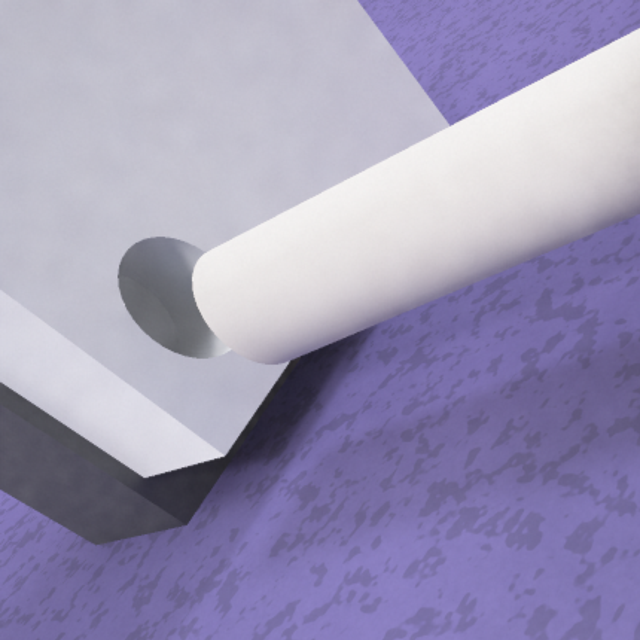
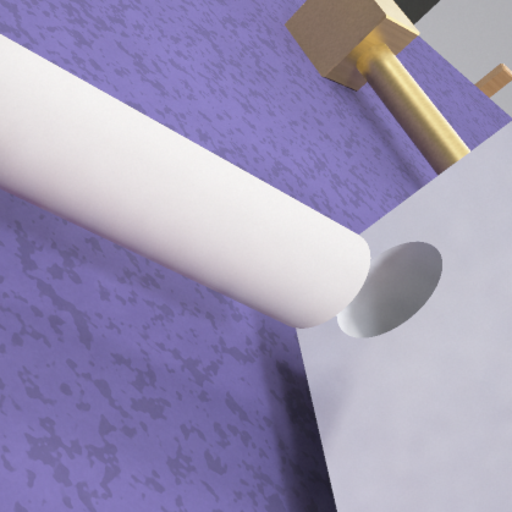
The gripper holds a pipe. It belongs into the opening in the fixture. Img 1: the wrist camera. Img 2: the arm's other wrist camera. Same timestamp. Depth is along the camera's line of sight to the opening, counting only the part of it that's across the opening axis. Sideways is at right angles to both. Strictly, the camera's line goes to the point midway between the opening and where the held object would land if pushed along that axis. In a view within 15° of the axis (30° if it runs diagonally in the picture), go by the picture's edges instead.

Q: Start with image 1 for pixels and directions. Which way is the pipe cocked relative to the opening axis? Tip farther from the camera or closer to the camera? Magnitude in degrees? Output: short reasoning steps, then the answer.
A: Tip at (251, 307)
30 mm back along its center line: (454, 212)
If it were straight, that would be at (441, 232)
The difference has a component of 22.3 px farther from the camera
At about 6.59 px/mm, that's 22.3 / 6.59 = 3.4 mm
Its tail end leans asin(3.4 / 30) = 7° that way, so its tip points closer to the camera
=> closer, 7°

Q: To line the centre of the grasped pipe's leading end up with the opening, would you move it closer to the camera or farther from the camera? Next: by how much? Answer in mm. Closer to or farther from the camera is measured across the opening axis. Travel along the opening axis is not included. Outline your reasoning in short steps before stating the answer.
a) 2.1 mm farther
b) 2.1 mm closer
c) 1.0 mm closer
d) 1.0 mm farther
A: Image 1: tip at (251, 307), opening at (185, 298)
Image 2: tip at (320, 280), opening at (386, 290)
Let g be the gap along the axis, d the offset away from image 1's camera, and s the offset downward in image 1
s ≈ 3.3 mm
In image 1 it looks 5.2 mm out along the axis: 0.58 g + 0.81 d - 0.02 s = 5.2
In image 2 it looks 6.8 mm out along the axis: 0.76 g - 0.47 d + 0.44 s = 6.8
Solving: g = 7.7 mm, d = 1.0 mm
=> c

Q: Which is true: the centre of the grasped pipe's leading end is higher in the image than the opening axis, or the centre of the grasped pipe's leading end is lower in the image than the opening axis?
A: lower

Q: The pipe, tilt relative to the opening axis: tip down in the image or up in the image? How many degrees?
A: down, 2°
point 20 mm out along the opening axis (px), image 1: (297, 250)
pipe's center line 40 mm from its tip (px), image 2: (75, 154)
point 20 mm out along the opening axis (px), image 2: (274, 219)
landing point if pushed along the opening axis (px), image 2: (360, 305)
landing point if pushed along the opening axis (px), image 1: (211, 323)

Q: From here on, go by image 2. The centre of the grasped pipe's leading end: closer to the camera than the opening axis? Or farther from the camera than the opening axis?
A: farther

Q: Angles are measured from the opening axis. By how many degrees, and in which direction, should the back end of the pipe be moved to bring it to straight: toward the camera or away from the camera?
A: 6°, away from the camera

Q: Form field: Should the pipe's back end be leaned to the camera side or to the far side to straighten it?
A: The back end should be leaned 6° to the far side.
